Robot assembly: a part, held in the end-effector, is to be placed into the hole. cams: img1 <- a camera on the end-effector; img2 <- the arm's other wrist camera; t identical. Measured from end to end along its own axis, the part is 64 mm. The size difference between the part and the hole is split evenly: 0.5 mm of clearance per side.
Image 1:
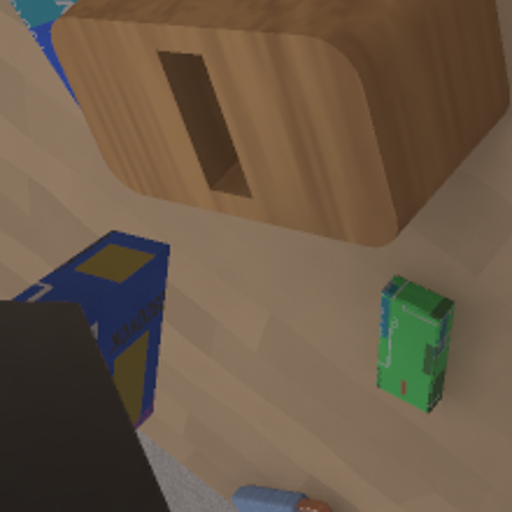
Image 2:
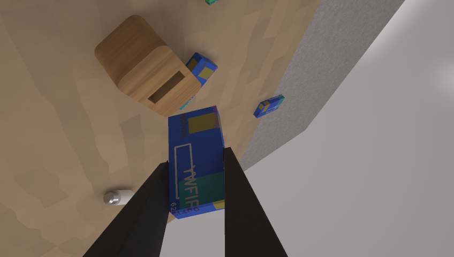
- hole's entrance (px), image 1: (206, 126)
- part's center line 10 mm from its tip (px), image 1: (108, 345)
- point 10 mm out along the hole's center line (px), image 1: (173, 159)
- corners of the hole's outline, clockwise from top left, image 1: (156, 50), (201, 54), (253, 198), (209, 189)
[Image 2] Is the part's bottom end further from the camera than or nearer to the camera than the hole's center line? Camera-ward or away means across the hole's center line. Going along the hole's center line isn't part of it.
nearer
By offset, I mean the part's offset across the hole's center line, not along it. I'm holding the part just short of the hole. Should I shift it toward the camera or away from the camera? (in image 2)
I should shift it away from the camera.
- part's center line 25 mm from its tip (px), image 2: (197, 146)
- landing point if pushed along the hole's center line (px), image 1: (289, 161)
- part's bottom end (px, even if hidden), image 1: (135, 322)
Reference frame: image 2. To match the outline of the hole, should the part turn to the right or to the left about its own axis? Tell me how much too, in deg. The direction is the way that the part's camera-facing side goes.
left, 13°
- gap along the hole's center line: 44.1 mm
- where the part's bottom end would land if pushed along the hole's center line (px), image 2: (159, 73)
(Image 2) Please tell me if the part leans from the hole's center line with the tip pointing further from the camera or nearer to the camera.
further
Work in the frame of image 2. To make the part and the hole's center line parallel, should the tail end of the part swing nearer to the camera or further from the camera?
further
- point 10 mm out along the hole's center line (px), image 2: (173, 96)
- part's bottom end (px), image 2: (194, 115)
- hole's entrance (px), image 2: (166, 87)
